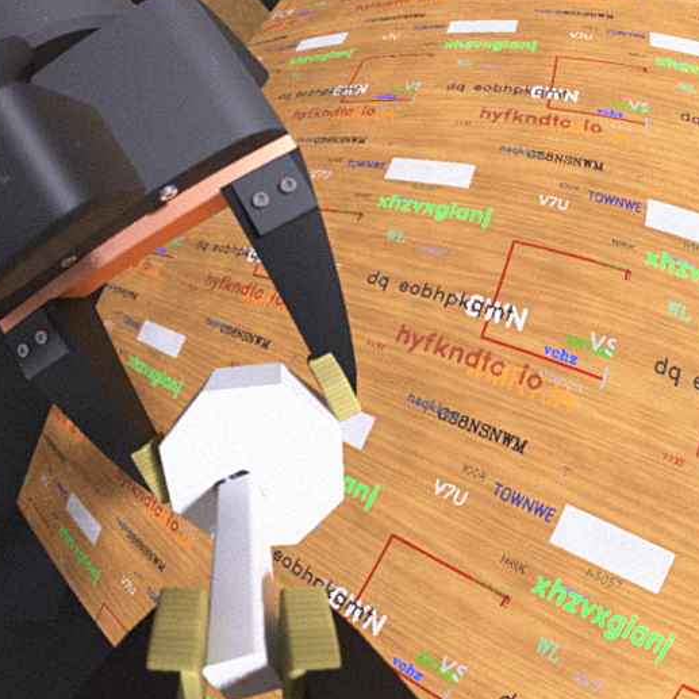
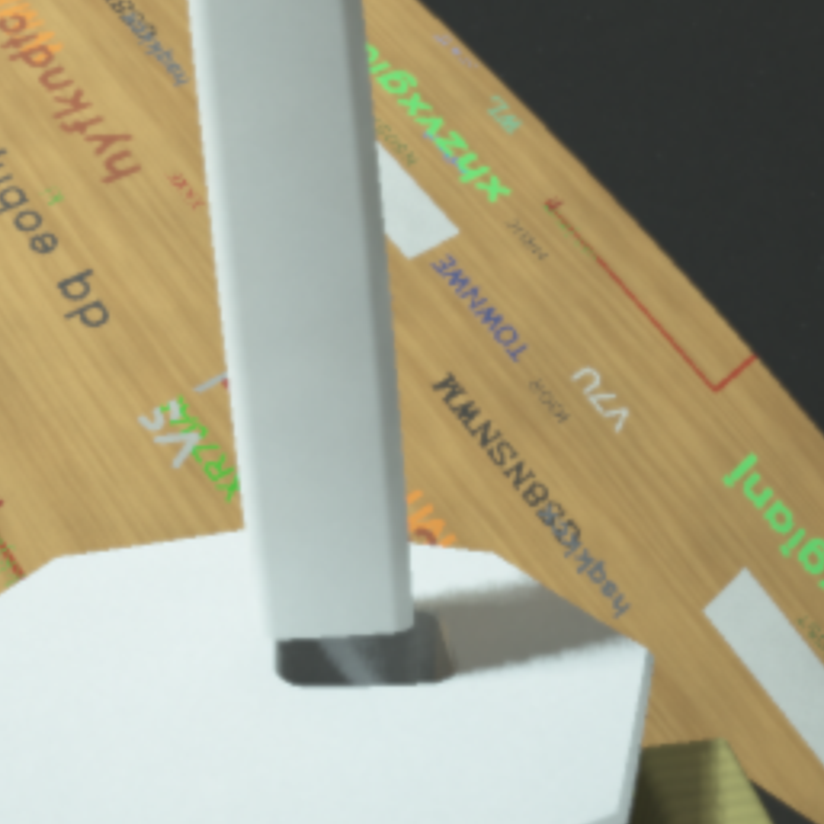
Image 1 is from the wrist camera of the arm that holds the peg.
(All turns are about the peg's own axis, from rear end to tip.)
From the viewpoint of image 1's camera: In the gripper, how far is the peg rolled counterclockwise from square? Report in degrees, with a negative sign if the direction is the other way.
+24

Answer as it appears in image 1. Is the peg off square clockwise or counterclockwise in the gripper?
counterclockwise
